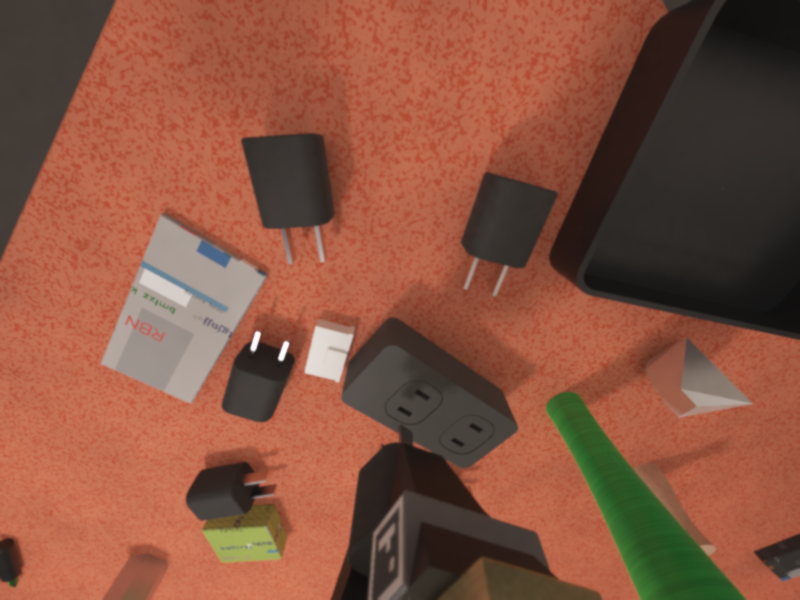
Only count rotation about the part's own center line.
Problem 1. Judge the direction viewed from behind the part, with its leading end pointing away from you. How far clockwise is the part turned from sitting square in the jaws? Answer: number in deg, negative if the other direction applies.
13

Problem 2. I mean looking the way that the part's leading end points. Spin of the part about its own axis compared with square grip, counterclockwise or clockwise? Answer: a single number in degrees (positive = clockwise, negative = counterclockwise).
13

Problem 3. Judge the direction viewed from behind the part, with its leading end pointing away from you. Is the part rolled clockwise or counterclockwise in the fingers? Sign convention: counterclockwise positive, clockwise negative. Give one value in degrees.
-13
